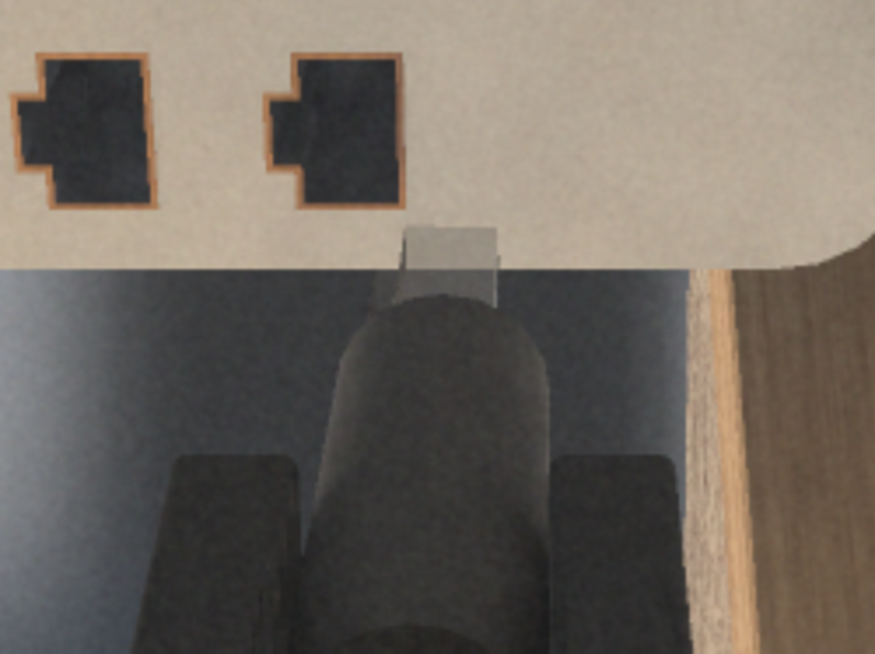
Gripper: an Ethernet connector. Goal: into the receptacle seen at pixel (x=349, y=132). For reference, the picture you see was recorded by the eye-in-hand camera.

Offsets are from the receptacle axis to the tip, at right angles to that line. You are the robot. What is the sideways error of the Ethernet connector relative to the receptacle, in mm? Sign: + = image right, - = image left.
+9 mm

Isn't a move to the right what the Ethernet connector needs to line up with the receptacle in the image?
No

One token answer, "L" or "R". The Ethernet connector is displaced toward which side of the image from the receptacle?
R

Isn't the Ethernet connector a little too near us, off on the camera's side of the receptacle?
No

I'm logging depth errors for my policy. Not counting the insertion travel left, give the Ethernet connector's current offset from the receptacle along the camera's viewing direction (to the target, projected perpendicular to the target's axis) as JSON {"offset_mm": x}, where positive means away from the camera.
{"offset_mm": 7}

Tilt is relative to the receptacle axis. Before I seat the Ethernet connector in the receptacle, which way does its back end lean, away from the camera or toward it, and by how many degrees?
Toward the camera, by 8 degrees.
